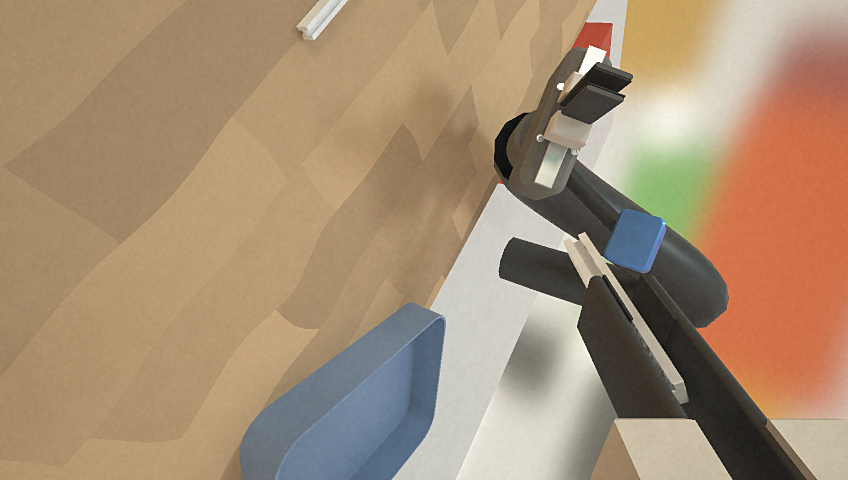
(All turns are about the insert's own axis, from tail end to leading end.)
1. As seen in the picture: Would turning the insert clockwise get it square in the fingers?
yes
